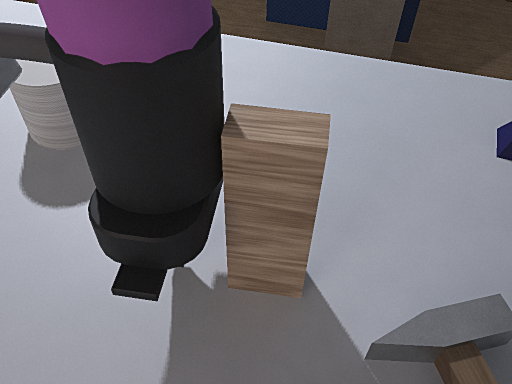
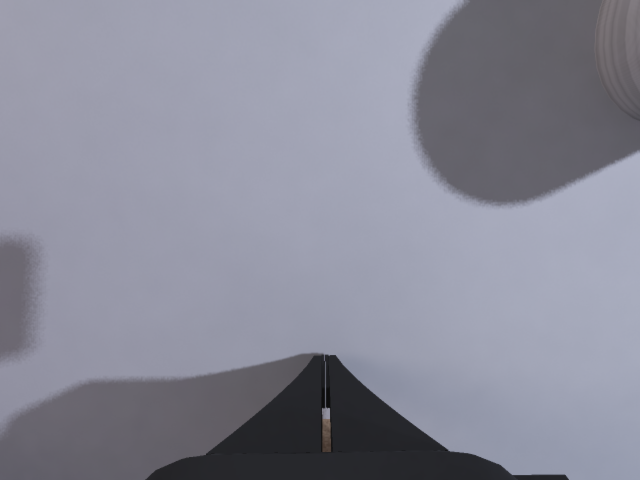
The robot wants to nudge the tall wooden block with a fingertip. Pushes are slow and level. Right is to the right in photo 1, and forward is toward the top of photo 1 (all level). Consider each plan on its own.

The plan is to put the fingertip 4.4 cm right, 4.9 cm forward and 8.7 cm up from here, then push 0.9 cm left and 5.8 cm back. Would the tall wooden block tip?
Yes

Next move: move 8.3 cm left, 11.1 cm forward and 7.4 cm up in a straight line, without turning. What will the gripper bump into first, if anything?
Nothing
